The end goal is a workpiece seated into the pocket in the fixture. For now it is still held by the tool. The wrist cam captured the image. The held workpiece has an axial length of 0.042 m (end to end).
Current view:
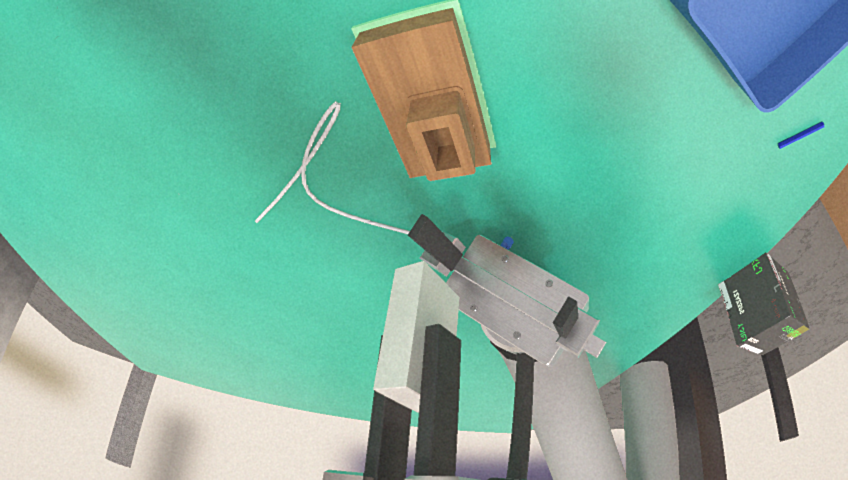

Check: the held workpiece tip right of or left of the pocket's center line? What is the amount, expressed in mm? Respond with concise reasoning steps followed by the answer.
Tip at (428, 283), pocket at (442, 150)
Gap along the axis ≈ 77.0 mm
Pushed straight in, it lands at (439, 142)
Its miss has a component of 3.1 px left
Scale that way ≈ 2.12 px/mm
Offset = 3.1 / 2.12 = 1.5 mm
Answer: 1.5 mm left
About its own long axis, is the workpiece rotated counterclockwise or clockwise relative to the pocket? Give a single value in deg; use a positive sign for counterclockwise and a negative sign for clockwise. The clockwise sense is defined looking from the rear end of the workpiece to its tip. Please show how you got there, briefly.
Across its tip, its midline runs from (415, 286) to (442, 279)
Matched to the pocket, that would run from (413, 284) to (444, 281)
So it's rolled about 16° counterclockwise
Answer: 16
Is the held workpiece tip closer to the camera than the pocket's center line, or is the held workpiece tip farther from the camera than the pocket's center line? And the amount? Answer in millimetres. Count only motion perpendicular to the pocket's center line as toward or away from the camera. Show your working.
Tip at (428, 283), pocket at (442, 150)
Gap along the axis ≈ 77.0 mm
Pushed straight in, it lands at (439, 142)
Its miss has a component of 7.2 px closer to the camera
Scale that way ≈ 1.65 px/mm
Offset = 7.2 / 1.65 = 4.4 mm
Answer: 4.4 mm closer
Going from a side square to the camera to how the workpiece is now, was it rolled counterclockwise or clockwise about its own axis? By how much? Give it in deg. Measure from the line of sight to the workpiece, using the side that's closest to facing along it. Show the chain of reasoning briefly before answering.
Across its tip, its midline runs from (415, 286) to (442, 279)
Square to the camera, that would run from (412, 281) to (444, 285)
So it's rolled about 36° counterclockwise
Answer: 36° counterclockwise
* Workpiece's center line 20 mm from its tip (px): (421, 335)
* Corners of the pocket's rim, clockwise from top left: (421, 132), (448, 126), (461, 167), (436, 171)
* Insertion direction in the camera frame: [0.08, -0.78, 0.62]
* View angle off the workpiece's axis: 57°
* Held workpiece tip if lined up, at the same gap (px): (432, 290)
